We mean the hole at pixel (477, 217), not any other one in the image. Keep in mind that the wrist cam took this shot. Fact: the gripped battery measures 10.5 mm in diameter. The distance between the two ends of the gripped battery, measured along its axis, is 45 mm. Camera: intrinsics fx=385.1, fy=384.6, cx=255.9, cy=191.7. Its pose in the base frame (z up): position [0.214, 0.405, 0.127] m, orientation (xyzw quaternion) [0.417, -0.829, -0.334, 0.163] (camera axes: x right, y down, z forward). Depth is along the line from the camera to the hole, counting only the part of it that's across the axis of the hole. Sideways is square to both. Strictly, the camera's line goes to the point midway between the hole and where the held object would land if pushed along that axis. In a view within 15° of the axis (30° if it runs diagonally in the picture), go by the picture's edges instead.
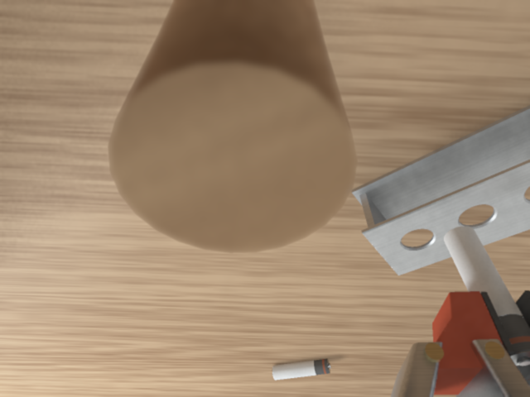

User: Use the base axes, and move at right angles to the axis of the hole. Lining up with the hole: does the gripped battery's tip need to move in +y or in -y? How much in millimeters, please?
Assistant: -y, 8.2 mm

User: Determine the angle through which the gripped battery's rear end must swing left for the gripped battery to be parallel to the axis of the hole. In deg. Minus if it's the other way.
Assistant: 1

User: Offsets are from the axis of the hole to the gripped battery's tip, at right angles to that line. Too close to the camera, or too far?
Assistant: Too close.

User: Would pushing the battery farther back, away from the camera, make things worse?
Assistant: No

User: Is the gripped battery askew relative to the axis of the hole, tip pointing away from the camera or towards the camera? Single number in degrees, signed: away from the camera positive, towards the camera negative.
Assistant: -2

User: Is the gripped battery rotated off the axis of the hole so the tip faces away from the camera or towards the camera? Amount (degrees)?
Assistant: towards, 2°

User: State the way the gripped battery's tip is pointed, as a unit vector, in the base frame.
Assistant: [0.03, 0.02, -1.00]

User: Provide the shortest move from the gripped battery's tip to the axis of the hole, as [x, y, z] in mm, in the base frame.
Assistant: [-10.5, -8.2, 0.0]

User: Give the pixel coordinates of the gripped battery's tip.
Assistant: (458, 234)

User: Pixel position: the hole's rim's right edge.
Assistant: (495, 210)

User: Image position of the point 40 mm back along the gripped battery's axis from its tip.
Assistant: (515, 344)

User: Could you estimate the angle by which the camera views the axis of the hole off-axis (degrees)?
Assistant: 54°

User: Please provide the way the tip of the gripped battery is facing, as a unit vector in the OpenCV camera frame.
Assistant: [-0.03, -0.70, 0.71]

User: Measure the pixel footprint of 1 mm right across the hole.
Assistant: 2.9

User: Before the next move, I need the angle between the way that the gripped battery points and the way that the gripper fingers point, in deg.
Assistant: 2°

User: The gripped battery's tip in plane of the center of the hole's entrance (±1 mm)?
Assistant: no

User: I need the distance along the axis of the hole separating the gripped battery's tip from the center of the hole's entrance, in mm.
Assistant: 11.9 mm
